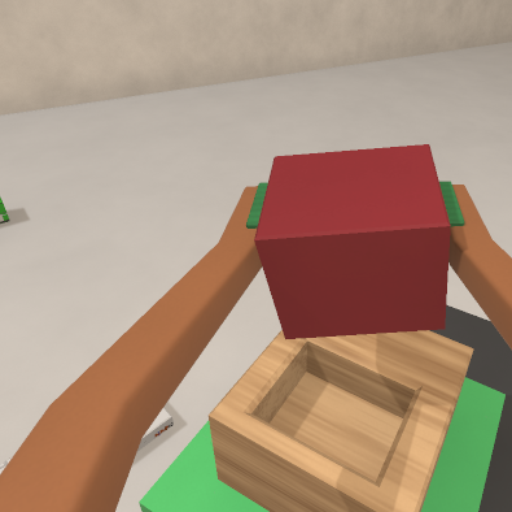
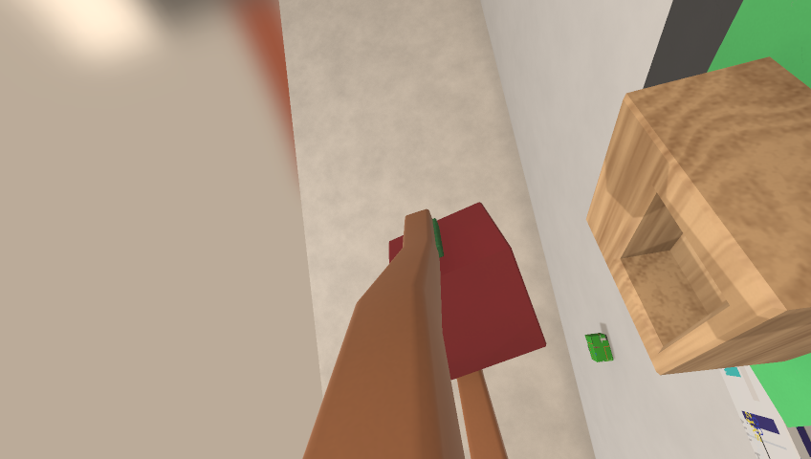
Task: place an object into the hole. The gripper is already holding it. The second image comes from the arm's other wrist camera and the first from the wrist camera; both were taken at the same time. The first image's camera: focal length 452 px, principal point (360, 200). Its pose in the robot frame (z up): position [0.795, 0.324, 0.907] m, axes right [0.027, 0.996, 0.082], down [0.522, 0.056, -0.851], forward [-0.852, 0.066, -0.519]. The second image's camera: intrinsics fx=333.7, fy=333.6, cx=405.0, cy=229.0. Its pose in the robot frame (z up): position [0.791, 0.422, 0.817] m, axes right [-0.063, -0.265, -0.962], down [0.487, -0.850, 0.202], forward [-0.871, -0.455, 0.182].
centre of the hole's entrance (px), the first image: (337, 398)
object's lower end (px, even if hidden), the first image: (363, 287)
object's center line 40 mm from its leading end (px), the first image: (352, 194)
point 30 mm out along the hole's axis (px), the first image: (342, 342)
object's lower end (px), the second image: (512, 270)
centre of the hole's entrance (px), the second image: (654, 275)
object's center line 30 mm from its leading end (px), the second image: (443, 297)
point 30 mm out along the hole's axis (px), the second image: (566, 289)
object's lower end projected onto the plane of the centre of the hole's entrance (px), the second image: (641, 247)
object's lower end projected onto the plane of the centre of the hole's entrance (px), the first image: (353, 378)

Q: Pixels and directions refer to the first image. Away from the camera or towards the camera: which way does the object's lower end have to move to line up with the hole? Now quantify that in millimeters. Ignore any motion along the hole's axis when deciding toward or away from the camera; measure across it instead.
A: towards, 9 mm

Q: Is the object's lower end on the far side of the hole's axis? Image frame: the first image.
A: yes

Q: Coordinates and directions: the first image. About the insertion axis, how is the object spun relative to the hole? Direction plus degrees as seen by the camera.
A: CCW 27°

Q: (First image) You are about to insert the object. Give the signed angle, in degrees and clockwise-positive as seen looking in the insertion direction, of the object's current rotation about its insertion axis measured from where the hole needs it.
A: -27°

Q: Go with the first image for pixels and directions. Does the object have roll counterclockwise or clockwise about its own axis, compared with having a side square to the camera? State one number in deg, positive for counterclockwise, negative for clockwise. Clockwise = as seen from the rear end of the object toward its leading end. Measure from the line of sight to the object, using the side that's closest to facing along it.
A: -4

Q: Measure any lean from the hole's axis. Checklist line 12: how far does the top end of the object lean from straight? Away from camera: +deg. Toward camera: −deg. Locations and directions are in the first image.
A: -8°

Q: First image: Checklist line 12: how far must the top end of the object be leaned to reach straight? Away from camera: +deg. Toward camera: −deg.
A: 8°
